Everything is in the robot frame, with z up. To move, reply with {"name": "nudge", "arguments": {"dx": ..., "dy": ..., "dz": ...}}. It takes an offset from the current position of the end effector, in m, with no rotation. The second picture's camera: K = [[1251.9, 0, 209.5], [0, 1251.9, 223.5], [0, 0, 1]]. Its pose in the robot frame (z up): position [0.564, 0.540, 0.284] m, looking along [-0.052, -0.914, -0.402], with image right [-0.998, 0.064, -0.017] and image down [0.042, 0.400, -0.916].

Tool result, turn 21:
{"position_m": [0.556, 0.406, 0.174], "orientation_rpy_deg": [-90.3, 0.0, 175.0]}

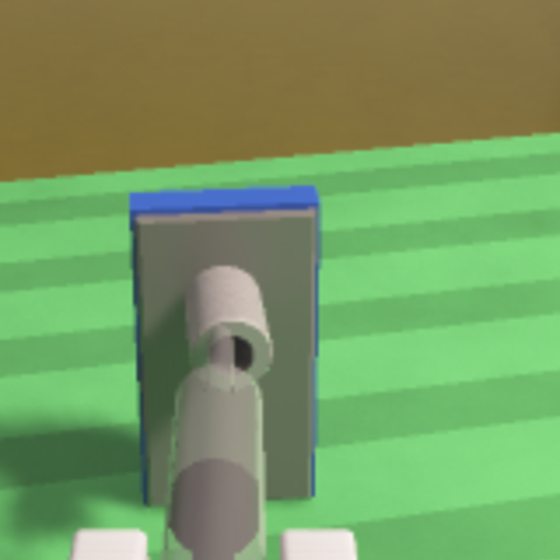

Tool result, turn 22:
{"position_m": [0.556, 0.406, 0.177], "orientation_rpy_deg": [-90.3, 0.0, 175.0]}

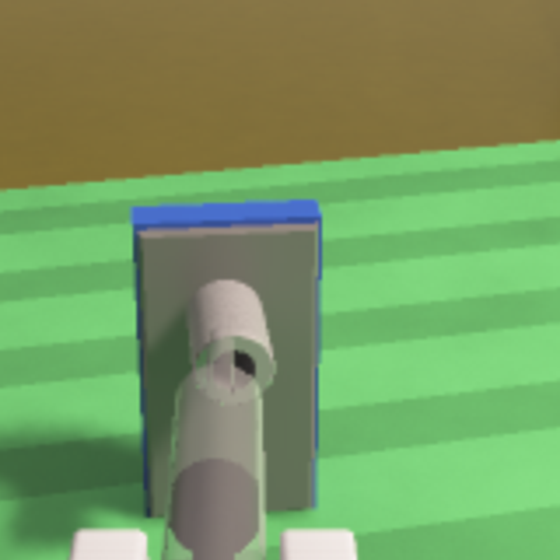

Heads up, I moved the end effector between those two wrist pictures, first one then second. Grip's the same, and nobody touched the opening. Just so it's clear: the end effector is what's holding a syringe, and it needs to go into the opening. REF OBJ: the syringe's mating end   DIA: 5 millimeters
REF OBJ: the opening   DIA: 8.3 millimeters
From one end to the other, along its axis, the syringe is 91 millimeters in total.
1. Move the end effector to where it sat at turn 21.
{"name": "nudge", "arguments": {"dx": 0.000, "dy": 0.000, "dz": -0.003}}

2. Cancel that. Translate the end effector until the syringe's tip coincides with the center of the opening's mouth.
{"name": "nudge", "arguments": {"dx": -0.002, "dy": -0.001, "dz": -0.008}}

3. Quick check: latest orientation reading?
[-90.3, 0.0, 175.0]
